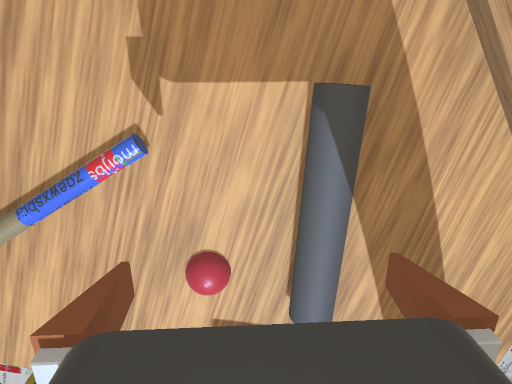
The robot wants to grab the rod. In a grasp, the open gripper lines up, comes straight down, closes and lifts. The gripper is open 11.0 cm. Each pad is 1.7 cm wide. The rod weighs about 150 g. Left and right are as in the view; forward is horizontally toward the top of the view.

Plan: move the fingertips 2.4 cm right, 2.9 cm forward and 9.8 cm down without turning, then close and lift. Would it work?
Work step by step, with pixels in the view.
Open fingertips: (206, 155) and (367, 151)
Their height above the table: 1.3 cm
Way in: clear.
The fingers overlap it by 2.2 cm from their tips.
Width at the pads: 3.4 cm
Once gripped, the pads press on it head-on.
Weight: about 150 g
Center of mass: (324, 214), 4.4 cm horizontally from the middle of where it's gripped
The pads can hold that.
Answer: Yes.

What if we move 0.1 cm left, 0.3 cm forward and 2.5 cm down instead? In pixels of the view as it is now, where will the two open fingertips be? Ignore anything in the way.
(144, 242) and (365, 235)

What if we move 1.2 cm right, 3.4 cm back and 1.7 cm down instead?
(174, 314) and (386, 306)

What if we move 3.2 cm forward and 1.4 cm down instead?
(132, 194) and (383, 188)
